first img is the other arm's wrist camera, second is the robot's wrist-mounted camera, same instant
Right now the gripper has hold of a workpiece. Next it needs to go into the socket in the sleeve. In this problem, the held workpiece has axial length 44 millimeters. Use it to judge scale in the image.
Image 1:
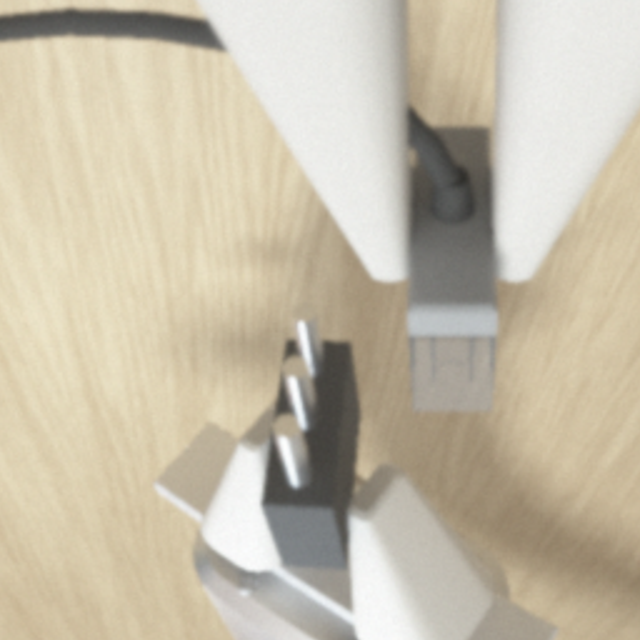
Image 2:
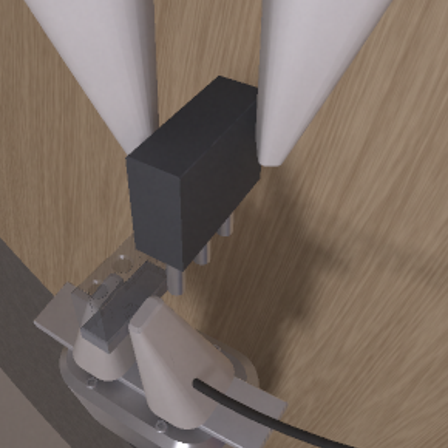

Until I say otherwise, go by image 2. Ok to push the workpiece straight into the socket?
No. Move the workpiece 22.3 mm to the left and 15.2 mm away from the viewer. Then guide it straight in.
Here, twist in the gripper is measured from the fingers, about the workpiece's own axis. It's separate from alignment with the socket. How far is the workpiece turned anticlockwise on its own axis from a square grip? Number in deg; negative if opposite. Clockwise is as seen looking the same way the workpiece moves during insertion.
-31
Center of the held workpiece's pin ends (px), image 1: [295, 367]
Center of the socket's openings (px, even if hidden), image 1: [452, 316]
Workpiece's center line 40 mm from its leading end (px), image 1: [321, 478]
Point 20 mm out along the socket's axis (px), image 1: [452, 388]
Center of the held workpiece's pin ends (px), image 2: [201, 258]
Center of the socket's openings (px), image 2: [122, 263]
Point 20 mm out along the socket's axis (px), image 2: [116, 216]
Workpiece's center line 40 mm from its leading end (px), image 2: [201, 136]
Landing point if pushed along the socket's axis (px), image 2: [201, 297]
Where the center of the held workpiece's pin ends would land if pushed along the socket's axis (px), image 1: [282, 304]
